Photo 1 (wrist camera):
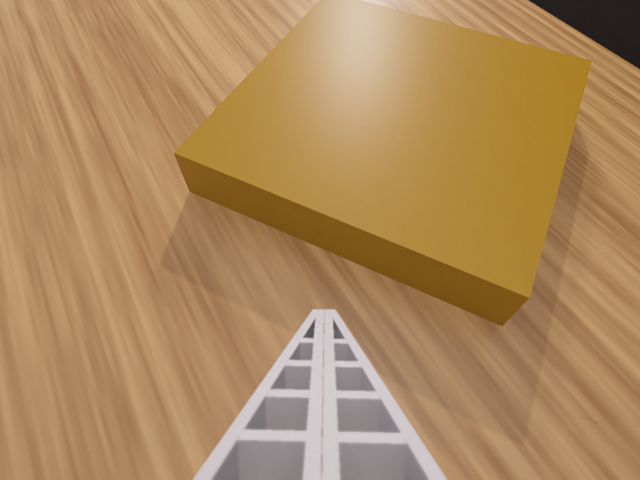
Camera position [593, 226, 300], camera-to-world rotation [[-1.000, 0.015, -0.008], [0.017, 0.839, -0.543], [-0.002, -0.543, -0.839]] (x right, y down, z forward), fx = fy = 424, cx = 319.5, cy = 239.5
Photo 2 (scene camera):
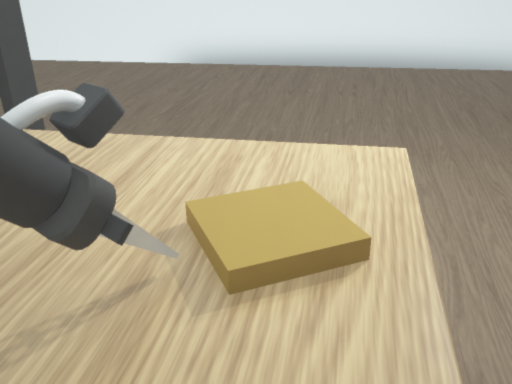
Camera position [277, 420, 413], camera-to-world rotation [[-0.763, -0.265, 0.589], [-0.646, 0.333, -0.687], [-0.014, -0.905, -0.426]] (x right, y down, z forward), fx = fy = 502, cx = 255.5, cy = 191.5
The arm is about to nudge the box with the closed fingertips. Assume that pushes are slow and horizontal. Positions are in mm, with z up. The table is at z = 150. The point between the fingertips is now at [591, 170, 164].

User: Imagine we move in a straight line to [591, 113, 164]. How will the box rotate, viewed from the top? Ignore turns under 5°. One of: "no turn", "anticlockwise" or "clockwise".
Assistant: clockwise

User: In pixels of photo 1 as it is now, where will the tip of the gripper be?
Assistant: [321, 188]

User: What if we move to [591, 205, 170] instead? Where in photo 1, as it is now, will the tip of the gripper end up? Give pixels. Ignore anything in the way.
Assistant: [327, 424]

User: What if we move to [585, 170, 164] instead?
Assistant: [344, 315]

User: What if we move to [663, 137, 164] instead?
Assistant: [133, 238]
